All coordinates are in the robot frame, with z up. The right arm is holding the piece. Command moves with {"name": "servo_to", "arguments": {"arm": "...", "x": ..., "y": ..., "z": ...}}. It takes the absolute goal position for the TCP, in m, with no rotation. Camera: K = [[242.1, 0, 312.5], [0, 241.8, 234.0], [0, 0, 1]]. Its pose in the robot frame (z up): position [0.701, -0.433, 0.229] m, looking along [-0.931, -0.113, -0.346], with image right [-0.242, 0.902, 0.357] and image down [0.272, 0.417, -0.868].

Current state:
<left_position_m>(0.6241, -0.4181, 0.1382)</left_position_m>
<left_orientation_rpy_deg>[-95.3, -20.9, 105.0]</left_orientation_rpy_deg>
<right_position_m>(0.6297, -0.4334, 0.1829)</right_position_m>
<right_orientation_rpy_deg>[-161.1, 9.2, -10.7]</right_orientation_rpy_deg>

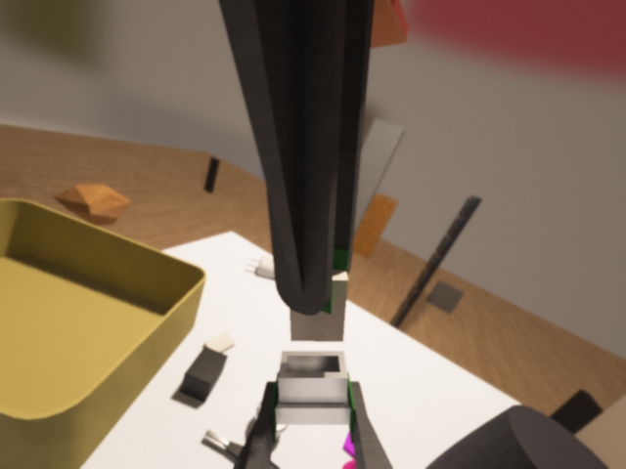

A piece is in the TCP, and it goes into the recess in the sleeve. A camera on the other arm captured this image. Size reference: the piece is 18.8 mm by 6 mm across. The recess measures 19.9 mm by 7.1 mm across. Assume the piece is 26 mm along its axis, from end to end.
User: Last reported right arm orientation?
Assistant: [-161.1, 9.2, -10.7]

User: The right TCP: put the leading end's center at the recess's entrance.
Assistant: {"name": "servo_to", "arguments": {"arm": "right", "x": 0.6312, "y": -0.4302, "z": 0.1717}}
